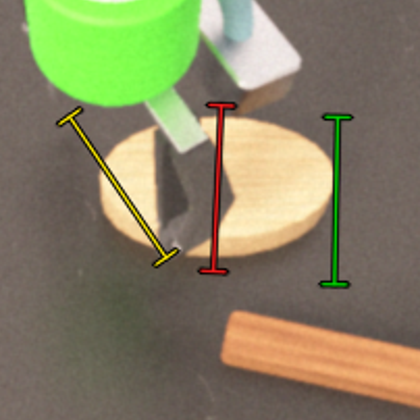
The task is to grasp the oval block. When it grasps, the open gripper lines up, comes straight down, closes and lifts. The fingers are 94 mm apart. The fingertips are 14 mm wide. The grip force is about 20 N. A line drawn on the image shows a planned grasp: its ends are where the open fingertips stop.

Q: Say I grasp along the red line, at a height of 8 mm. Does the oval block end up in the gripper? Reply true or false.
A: true
